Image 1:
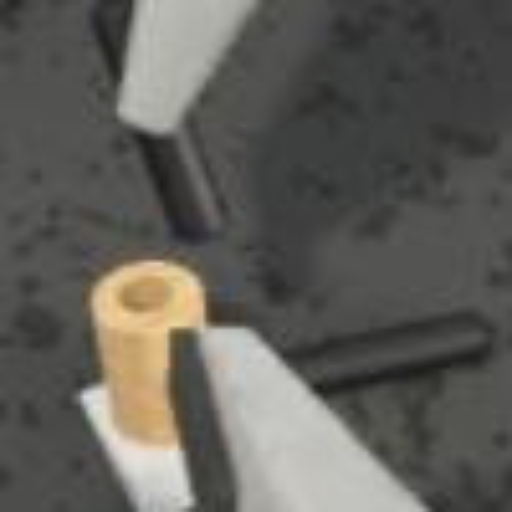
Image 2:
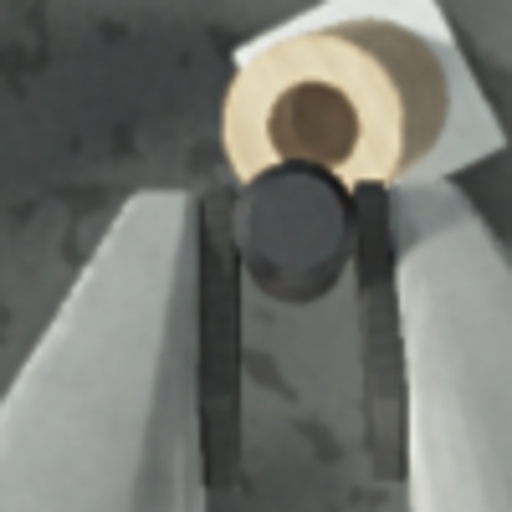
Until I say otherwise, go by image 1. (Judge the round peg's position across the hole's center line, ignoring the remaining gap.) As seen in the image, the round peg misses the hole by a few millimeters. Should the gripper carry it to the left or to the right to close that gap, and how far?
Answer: To the left, 9 mm

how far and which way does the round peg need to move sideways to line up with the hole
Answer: 9 mm left

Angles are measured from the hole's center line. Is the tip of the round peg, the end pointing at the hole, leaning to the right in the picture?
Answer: Yes

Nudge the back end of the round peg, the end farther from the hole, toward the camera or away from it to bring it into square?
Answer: Toward the camera

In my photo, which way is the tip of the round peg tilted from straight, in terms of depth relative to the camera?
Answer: Toward the camera
